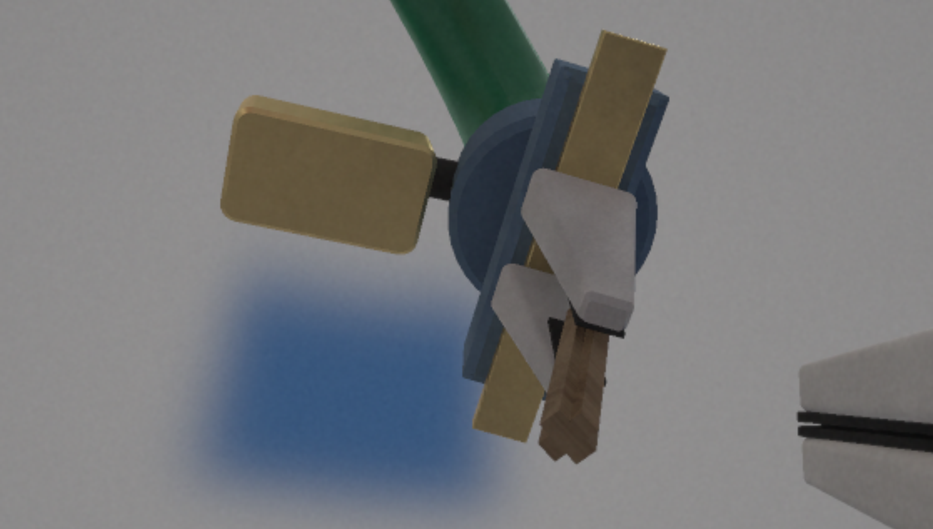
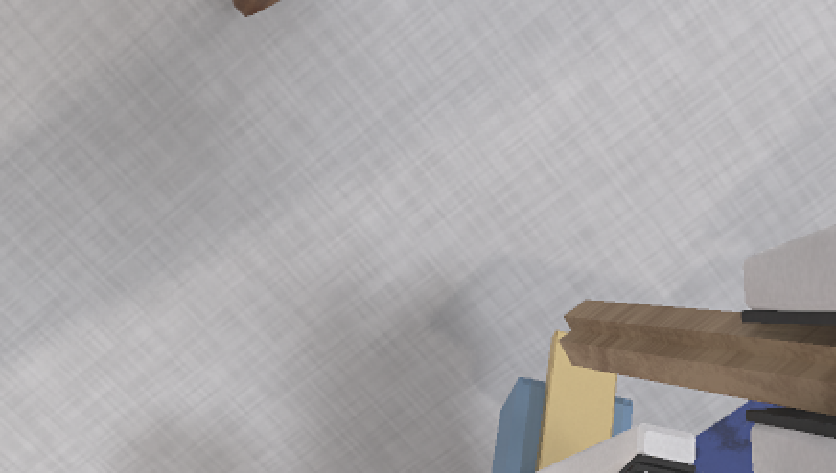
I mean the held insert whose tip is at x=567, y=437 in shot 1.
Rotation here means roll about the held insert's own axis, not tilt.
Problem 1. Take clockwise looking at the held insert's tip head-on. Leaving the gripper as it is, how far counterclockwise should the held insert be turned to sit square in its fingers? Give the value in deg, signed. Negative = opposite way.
+31
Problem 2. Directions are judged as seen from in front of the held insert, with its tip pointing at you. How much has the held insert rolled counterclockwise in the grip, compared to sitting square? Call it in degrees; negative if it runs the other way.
-31
